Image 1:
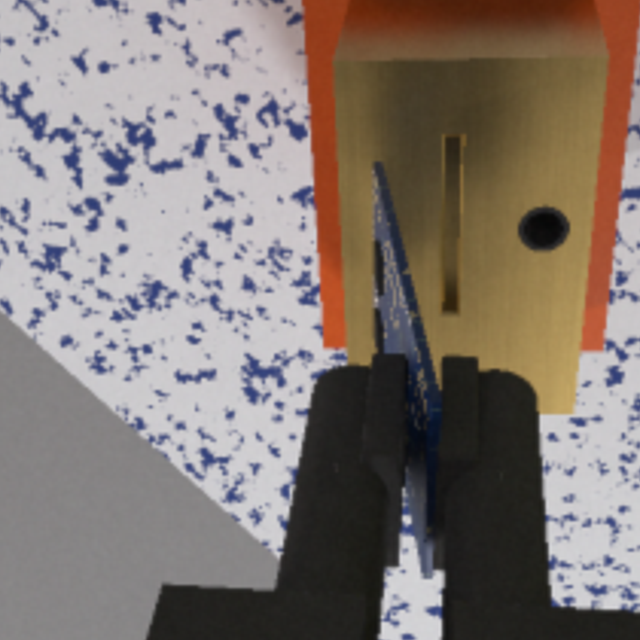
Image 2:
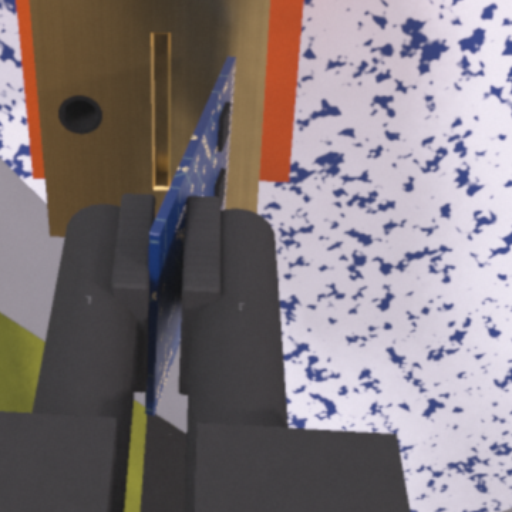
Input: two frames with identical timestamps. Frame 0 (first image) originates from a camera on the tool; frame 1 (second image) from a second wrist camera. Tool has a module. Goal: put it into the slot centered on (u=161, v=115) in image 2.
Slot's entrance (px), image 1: [451, 229]
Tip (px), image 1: [377, 247]
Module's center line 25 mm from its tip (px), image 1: [395, 330]
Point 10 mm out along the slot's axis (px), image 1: [450, 255]
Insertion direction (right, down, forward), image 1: [0.12, -0.60, 0.79]
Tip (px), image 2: [226, 138]
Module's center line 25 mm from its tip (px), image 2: [201, 201]
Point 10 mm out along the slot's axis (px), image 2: [159, 141]
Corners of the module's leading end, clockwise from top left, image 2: [227, 55], [236, 56], [225, 213], [217, 212]
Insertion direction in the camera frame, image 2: [0.11, -0.62, 0.78]
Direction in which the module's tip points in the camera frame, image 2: [0.30, -0.54, 0.78]
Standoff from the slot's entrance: 8.0 mm
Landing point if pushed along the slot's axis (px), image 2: [226, 117]
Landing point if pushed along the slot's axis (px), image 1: [380, 227]
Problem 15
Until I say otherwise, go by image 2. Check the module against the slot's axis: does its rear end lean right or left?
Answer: Left
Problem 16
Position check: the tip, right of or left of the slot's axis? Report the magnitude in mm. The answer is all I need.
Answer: 13.2 mm right
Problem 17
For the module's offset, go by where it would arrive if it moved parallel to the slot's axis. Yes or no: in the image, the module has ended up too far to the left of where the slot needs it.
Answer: No
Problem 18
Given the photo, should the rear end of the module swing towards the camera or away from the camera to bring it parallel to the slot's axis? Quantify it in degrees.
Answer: 4 degrees away
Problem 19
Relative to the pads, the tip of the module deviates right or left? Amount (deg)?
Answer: 11 degrees right
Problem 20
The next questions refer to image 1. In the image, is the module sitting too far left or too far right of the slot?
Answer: Left
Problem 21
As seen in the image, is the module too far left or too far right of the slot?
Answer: Too far left
